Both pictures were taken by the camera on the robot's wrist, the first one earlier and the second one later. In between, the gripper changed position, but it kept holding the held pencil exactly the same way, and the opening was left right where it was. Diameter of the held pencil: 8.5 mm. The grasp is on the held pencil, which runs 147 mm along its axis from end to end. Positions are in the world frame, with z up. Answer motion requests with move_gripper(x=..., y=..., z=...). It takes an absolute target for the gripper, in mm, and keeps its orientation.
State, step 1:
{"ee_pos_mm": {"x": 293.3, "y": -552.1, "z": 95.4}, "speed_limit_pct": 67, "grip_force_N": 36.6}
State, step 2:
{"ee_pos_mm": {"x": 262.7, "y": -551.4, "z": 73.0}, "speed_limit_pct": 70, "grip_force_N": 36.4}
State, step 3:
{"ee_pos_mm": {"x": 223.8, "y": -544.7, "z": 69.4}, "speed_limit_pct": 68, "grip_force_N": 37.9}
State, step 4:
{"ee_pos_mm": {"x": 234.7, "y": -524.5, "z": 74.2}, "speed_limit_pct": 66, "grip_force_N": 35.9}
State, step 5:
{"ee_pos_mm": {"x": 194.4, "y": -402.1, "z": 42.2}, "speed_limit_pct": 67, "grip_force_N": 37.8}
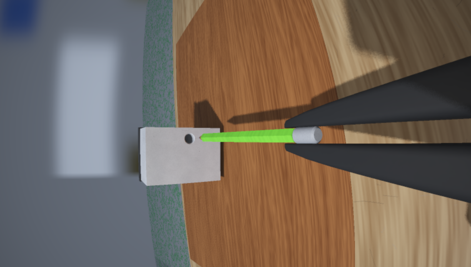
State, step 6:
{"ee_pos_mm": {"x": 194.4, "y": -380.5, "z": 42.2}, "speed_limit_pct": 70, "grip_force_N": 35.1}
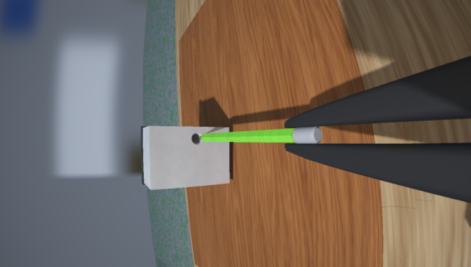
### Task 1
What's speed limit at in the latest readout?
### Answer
70%

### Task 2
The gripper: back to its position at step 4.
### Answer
move_gripper(x=234.7, y=-524.5, z=74.2)
